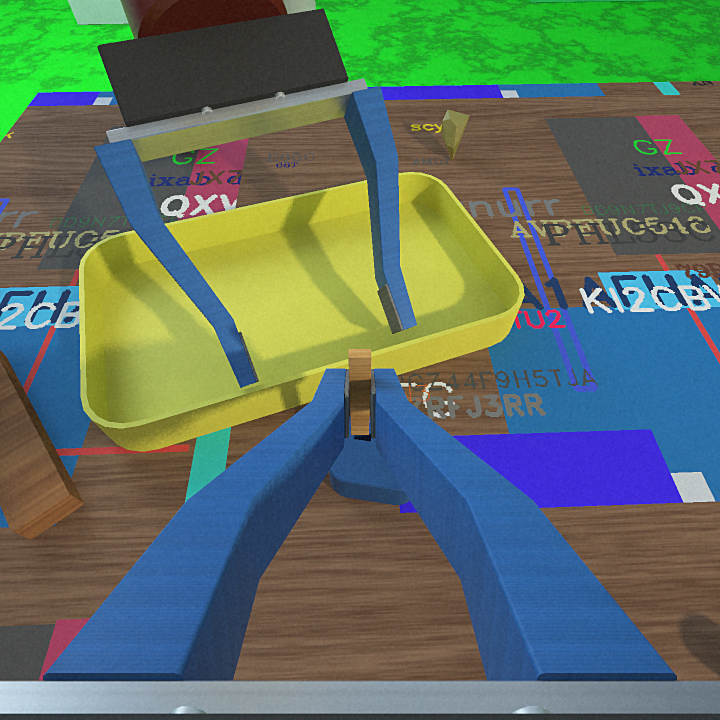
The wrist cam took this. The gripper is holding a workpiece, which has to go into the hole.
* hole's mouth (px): (362, 436)
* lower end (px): (359, 431)
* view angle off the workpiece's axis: 26°
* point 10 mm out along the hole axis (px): (362, 425)
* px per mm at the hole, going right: 2.3
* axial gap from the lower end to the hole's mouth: 10 mm
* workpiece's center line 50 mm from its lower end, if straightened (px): (359, 360)
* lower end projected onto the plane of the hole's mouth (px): (359, 442)
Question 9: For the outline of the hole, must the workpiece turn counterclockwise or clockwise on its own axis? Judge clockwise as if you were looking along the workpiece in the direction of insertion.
clockwise
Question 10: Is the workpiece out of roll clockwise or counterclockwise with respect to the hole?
counterclockwise
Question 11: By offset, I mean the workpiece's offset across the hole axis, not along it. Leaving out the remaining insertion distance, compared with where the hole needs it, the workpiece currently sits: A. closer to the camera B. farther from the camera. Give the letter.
A
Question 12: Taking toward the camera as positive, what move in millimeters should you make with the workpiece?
-3 mm
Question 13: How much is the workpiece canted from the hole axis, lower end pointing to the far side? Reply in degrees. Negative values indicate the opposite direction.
0
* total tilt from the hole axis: 0°
